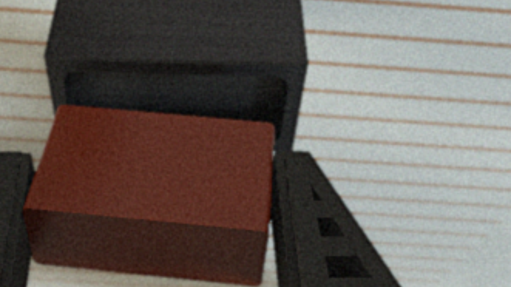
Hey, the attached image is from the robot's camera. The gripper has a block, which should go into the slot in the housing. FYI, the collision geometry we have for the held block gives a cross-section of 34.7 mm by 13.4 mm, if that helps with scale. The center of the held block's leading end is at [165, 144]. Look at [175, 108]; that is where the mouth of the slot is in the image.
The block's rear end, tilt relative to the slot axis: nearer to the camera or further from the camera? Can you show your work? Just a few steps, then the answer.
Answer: If it were straight, the block would be seen about 48° from end-on
It's seen about 45° from end-on
Its rear end leans 48 - 45 = 3° nearer to the camera, so its leading end points further from the camera
So: nearer
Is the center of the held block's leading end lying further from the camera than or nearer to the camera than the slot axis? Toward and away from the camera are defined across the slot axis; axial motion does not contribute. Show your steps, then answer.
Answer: Leading end at [165, 144], slot at [175, 108]
Gap along the axis ≈ 9.4 mm
Pushed straight in, it lands at [167, 103]
Its miss has a component of 5.0 px nearer to the camera
Scale that way ≈ 4.11 px/mm
Offset = 5.0 / 4.11 = 1.2 mm
So: nearer
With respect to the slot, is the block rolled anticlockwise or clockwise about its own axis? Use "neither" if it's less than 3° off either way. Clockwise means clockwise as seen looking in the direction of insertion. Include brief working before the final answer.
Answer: Across its leading end, its midline runs from [61, 134] to [271, 153]
Matched to the slot, that would run from [61, 134] to [271, 153]
So it's rolled about 0°
So: neither
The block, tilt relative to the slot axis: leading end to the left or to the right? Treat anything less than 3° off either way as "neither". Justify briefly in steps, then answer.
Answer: Leading end at [165, 144]
20 mm back along its center line: [146, 239]
If it were straight, that would be at [158, 244]
The difference has a component of 12.1 px to the left
At about 6.83 px/mm, that's 12.1 / 6.83 = 1.8 mm
Its rear end leans asin(1.8 / 20) = 5° that way, so its leading end points to the right
So: right
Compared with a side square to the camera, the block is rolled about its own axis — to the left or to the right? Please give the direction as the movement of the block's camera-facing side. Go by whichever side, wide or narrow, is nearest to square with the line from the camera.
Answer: left
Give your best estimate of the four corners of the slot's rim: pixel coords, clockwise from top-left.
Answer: [61, 70], [290, 76], [279, 143], [72, 137]
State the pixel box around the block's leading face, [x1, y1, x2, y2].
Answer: [56, 104, 275, 181]
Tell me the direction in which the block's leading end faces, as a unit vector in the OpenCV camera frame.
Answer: [0.12, -0.72, 0.68]
